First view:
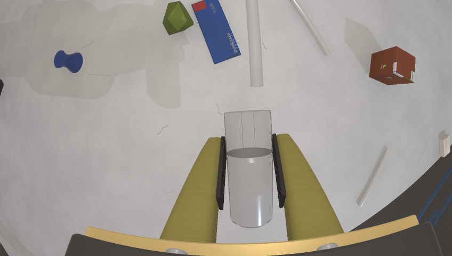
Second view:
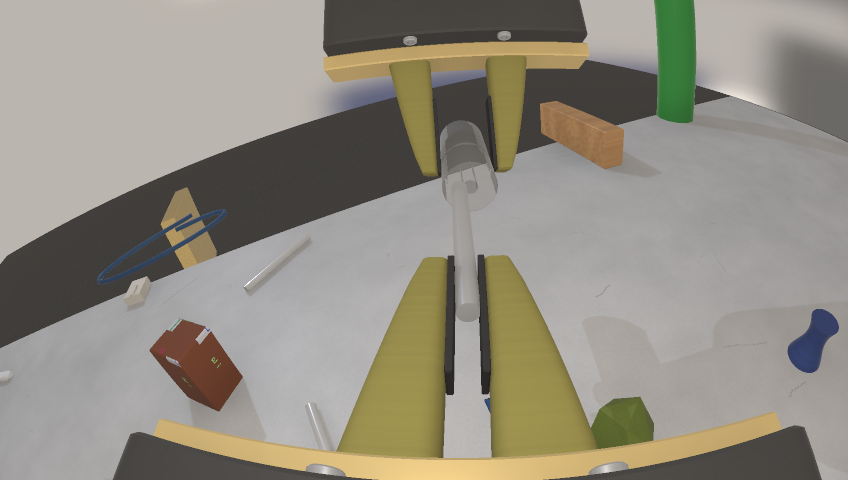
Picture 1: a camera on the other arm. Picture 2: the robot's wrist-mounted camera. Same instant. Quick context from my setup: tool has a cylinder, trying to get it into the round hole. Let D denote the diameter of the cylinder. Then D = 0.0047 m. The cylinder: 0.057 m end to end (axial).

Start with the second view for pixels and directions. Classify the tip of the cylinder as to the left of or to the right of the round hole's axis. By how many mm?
Left, 3.5 mm
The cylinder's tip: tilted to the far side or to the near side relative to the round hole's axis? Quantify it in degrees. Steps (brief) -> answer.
If it were straight, the cylinder would be seen about 27° from end-on
It's seen about 24° from end-on
Its back end leans 27 - 24 = 3° to the near side, so its tip points to the far side
So: Far side, 3°
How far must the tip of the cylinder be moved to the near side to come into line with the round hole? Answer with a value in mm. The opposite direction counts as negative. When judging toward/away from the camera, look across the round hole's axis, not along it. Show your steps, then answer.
The second view: tip at (459, 187), round hole at (470, 187)
The first view: tip at (256, 86), round hole at (247, 111)
Let g be the gap along the axis, d the offset away from the second view's camera, and s the offset to the right in the second view
s ≈ -3.5 mm
In the second view it looks -0.6 mm out along the axis: 0.46 g + 0.89 d + 0.03 s = -0.6
In the first view it looks 9.0 mm out along the axis: 1.0 g + 0.03 d = 9.0
Solving: g = 9.2 mm, d = -5.3 mm
So: -5.3
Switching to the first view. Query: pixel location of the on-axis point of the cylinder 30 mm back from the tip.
(252, 10)
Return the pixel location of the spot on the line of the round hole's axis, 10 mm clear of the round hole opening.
(245, 85)
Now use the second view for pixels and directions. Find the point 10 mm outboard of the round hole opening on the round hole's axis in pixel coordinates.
(473, 202)
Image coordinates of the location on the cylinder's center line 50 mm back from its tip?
(466, 289)
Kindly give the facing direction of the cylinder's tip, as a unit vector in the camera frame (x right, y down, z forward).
[0.05, -0.52, 0.85]
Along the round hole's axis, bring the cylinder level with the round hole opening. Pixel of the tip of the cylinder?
(457, 175)
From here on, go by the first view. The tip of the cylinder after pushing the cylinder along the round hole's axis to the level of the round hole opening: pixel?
(258, 111)
